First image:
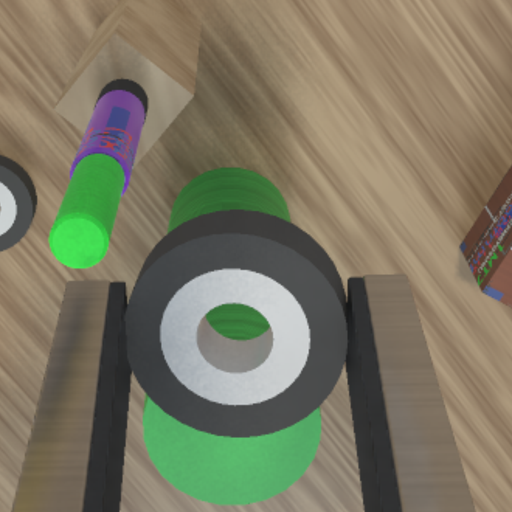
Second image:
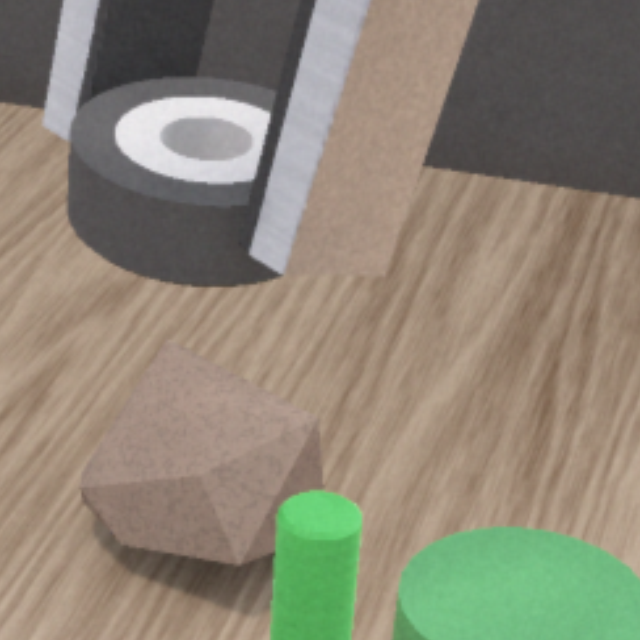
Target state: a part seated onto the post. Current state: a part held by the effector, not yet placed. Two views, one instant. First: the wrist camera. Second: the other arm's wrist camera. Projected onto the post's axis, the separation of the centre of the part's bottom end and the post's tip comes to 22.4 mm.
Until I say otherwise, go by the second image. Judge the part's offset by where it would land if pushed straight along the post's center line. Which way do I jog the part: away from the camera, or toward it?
toward
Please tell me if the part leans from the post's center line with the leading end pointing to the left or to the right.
left
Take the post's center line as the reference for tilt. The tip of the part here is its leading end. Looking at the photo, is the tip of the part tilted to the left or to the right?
To the left.
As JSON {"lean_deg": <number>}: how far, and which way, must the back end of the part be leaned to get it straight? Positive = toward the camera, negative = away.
{"lean_deg": -3.4}
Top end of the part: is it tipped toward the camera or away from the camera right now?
toward
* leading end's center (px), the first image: (240, 307)
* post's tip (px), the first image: (78, 242)
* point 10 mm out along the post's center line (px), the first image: (70, 268)
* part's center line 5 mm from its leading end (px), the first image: (237, 323)
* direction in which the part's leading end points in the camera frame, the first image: [0.09, -0.32, 0.94]
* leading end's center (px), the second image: (199, 221)
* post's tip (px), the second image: (320, 511)
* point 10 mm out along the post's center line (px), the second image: (326, 427)
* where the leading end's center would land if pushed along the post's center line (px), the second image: (194, 411)
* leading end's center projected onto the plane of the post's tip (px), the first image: (238, 245)
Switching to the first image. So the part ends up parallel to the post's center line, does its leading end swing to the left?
yes
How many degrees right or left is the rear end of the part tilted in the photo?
4.6° left.
